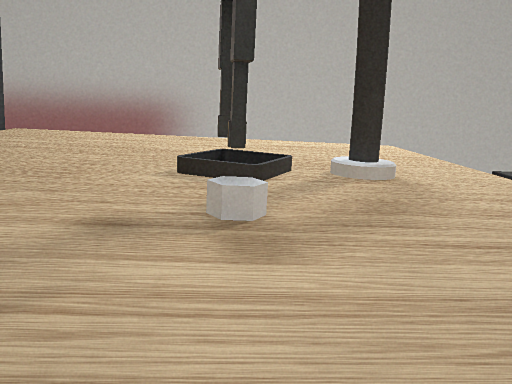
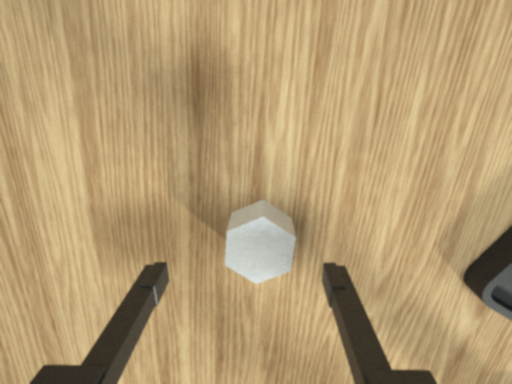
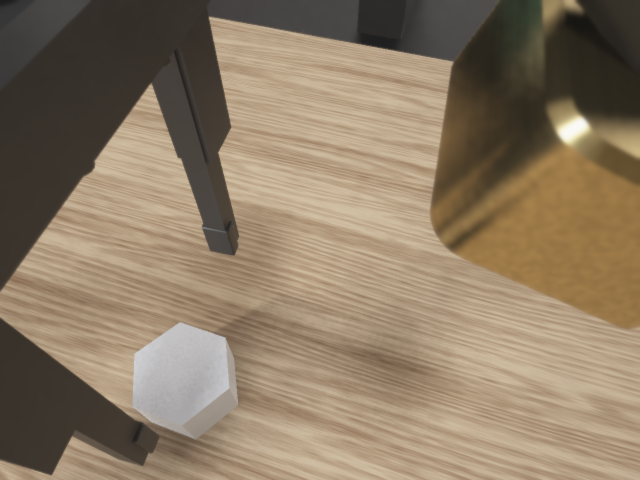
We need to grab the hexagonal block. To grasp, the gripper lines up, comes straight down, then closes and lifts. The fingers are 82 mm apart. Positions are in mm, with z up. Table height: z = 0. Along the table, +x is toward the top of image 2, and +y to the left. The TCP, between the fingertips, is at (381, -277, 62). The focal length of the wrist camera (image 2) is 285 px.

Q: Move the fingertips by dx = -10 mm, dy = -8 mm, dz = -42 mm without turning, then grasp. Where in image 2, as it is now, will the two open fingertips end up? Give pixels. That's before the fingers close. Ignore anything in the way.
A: (200, 245) and (320, 246)

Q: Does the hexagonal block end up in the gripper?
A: Yes

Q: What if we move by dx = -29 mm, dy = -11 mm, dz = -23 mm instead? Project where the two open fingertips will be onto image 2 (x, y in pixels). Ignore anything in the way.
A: (201, 286) and (329, 287)

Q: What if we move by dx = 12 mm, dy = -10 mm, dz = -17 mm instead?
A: (192, 235) and (335, 236)

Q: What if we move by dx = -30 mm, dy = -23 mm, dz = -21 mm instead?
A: (219, 291) and (348, 292)

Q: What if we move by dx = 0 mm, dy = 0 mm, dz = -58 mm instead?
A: (193, 222) and (306, 222)
